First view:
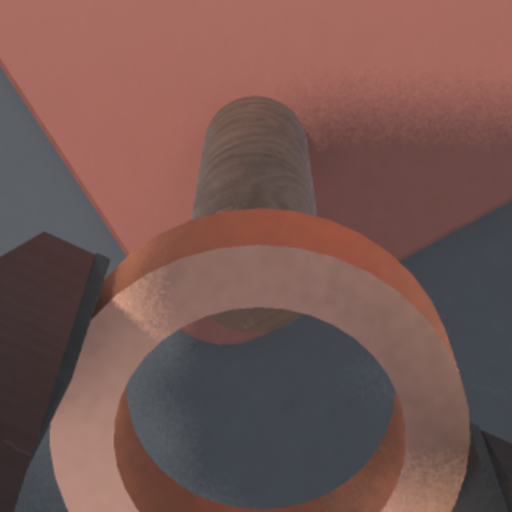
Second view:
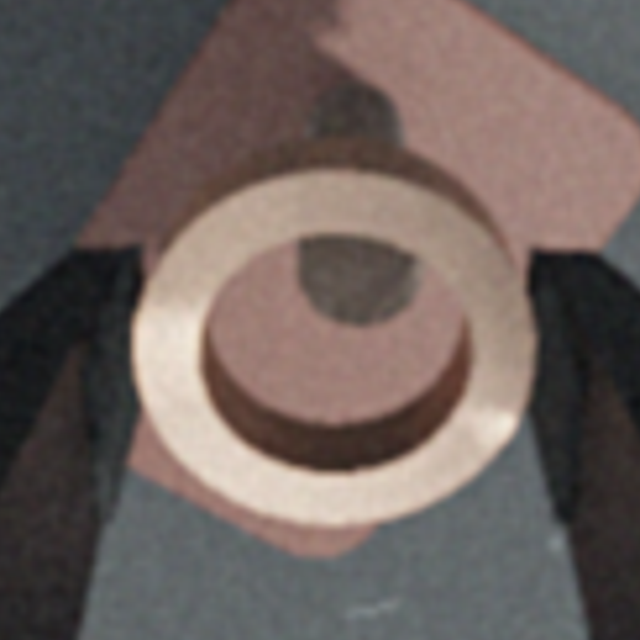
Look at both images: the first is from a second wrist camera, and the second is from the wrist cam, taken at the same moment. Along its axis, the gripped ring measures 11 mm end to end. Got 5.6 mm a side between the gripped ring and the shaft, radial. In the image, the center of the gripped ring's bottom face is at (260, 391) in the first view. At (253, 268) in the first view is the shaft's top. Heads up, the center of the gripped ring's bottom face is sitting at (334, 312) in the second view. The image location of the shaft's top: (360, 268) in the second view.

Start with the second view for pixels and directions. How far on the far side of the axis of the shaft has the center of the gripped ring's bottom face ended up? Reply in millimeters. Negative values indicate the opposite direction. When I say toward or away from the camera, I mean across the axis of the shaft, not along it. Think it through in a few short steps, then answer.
The second view: leading end at (334, 312), shaft at (360, 268)
The first view: leading end at (260, 391), shaft at (253, 268)
Let g be the gap along the axis, d the offset away from the second view's camera, and s the offset to the right in the second view
s ≈ -3.1 mm
In the second view it looks 4.5 mm out along the axis: 0.42 g + 0.91 d + 0.02 s = 4.5
In the first view it looks 12.5 mm out along the axis: 0.36 g - 0.85 d - 0.38 s = 12.5
Solving: g = 20.7 mm, d = -4.5 mm
=> -4.5

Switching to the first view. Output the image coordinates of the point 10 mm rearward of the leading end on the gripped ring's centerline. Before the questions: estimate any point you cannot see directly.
(260, 438)

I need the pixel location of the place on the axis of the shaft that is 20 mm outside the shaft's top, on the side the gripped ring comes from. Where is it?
(252, 339)

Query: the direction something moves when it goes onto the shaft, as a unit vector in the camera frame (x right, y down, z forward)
[-0.01, -0.30, 0.95]

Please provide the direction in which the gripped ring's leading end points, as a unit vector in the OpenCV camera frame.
[0.00, -0.30, 0.95]

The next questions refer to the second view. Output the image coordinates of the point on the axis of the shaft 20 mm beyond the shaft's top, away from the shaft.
(364, 346)

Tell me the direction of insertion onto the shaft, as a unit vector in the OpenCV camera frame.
[-0.01, -0.30, 0.95]

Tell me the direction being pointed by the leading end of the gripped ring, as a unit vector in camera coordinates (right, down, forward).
[-0.02, -0.30, 0.95]

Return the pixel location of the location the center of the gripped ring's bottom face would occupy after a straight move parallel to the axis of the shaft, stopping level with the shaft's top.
(335, 234)

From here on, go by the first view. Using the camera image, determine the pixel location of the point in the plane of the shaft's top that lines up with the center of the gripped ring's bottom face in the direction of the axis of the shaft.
(260, 312)
